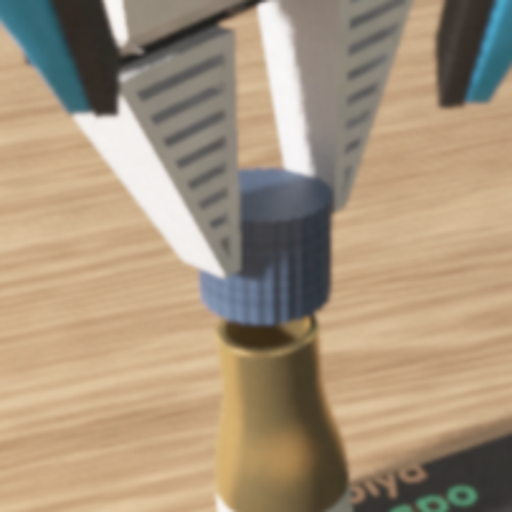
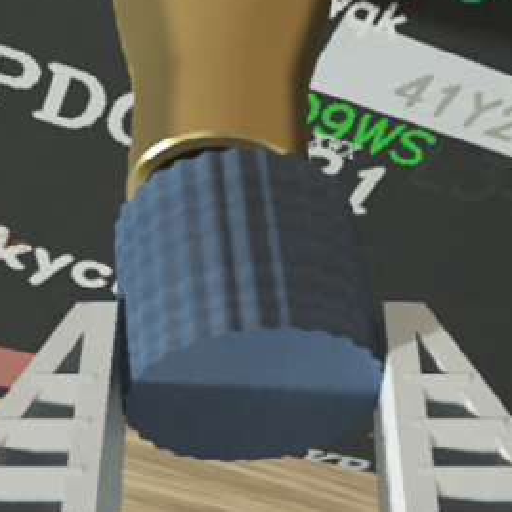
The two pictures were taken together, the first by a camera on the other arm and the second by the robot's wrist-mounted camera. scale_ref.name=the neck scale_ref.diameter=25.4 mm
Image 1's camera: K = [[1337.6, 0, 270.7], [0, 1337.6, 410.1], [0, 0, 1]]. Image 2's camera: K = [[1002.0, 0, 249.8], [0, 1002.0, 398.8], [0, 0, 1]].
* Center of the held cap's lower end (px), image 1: (265, 293)
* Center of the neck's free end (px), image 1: (266, 325)
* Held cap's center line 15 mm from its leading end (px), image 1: (264, 236)
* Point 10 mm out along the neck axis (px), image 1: (263, 290)
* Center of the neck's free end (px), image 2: (218, 200)
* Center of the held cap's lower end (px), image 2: (235, 233)
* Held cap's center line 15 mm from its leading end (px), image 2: (246, 327)
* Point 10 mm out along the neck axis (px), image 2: (217, 258)
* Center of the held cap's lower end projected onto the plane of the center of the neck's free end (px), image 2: (235, 192)
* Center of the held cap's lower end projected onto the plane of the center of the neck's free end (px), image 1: (268, 318)

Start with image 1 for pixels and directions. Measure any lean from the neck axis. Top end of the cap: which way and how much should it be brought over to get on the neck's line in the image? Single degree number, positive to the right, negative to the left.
-4.5°

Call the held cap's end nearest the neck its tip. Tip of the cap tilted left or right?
Left

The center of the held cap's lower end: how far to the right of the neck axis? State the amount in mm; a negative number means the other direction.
0.5

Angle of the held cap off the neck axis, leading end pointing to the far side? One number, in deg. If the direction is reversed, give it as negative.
-3.7

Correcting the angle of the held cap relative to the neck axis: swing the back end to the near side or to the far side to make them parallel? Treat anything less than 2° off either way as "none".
Near side

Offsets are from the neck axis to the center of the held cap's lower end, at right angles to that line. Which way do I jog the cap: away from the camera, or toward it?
toward

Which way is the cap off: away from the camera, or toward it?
away
